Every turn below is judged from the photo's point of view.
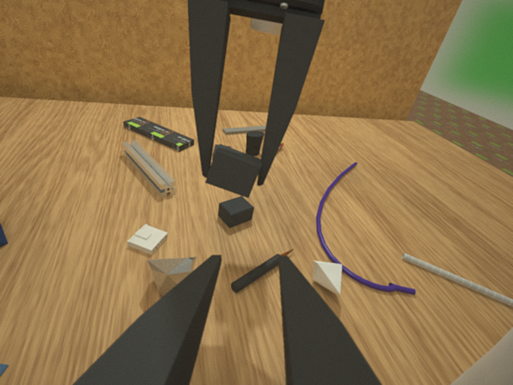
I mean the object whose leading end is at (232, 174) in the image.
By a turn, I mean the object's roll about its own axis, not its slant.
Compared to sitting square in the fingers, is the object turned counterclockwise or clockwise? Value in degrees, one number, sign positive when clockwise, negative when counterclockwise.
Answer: 12

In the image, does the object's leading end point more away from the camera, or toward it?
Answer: toward
